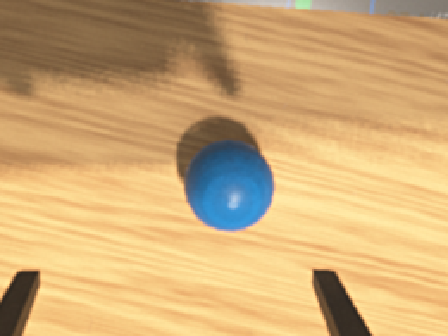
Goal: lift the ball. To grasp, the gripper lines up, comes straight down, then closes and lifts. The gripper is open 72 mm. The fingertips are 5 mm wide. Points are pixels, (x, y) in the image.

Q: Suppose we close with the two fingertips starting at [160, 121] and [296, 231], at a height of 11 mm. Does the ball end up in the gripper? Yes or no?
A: Yes
